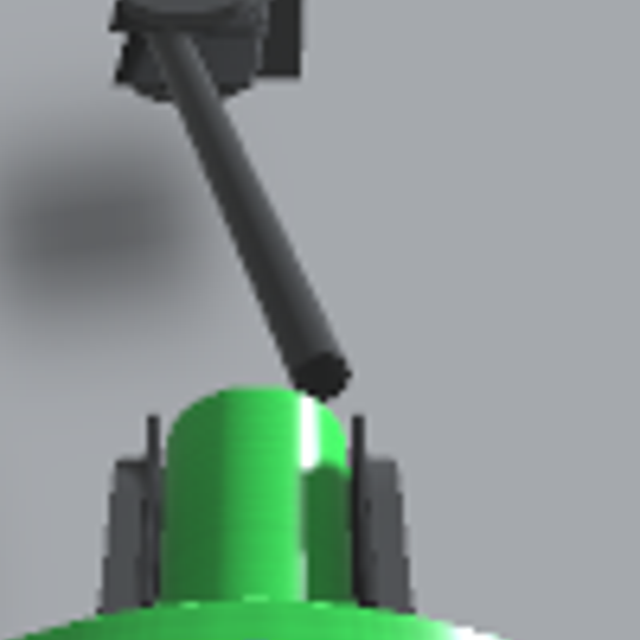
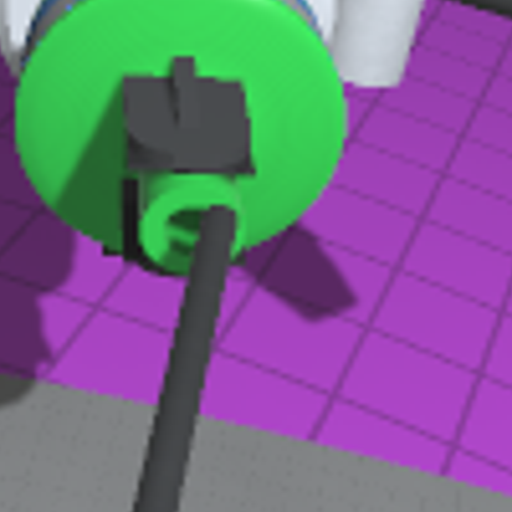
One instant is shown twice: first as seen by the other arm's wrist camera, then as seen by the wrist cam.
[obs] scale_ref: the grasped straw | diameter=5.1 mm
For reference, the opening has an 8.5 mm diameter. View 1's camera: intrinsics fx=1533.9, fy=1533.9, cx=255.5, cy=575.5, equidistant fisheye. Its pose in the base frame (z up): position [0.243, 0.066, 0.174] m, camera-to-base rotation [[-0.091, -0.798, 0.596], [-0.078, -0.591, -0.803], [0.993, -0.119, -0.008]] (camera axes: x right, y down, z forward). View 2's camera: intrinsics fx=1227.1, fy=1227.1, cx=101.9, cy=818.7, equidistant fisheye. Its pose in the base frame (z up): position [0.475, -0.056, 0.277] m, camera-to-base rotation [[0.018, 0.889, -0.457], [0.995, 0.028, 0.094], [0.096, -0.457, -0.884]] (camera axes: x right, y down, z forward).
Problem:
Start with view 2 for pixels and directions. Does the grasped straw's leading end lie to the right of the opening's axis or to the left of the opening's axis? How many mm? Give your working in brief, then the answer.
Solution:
Tip at (220, 217), opening at (192, 231)
Gap along the axis ≈ 5.3 mm
Pushed straight in, it lands at (217, 200)
Its miss has a component of 28.9 px to the right
Scale that way ≈ 7.06 px/mm
Offset = 28.9 / 7.06 = 4.1 mm
So: 4.1 mm right
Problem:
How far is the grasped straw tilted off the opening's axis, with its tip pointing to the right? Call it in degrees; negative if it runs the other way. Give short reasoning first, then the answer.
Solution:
Tip at (220, 217)
50 mm back along its center line: (157, 499)
If it were straight, that would be at (251, 445)
The difference has a component of 100.9 px to the left
At about 9.04 px/mm, that's 100.9 / 9.04 = 11.2 mm
Its tail end leans asin(11.2 / 50) = 13° that way, so its tip points to the right
So: 13
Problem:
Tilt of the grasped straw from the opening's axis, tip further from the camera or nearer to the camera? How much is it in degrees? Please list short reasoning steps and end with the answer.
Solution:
If it were straight, the grasped straw would be seen about 30° from end-on
It's seen about 41° from end-on
Its tail end leans 41 - 30 = 11° further from the camera, so its tip points nearer to the camera
So: 11° nearer
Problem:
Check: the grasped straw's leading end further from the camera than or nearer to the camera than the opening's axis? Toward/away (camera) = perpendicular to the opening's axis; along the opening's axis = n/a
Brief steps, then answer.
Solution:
View 2: tip at (220, 217), opening at (192, 231)
View 1: tip at (321, 378), opening at (256, 449)
Let g be the gap along the axis, d the offset away from view 2's camera, and s the offset to the right in view 2
s ≈ 4.1 mm
In view 2 it looks -1.6 mm out along the axis: 0.5 g + 0.86 d - 0.02 s = -1.6
In view 1 it looks 6.0 mm out along the axis: 0.73 g + 0.12 d + 0.67 s = 6.0
Solving: g = 5.2 mm, d = -4.8 mm
So: Nearer
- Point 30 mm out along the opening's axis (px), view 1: (256, 223)
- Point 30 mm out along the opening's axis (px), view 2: (205, 349)
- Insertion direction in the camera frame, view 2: [0.00, -0.84, 0.54]
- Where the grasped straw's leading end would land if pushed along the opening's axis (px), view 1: (323, 423)
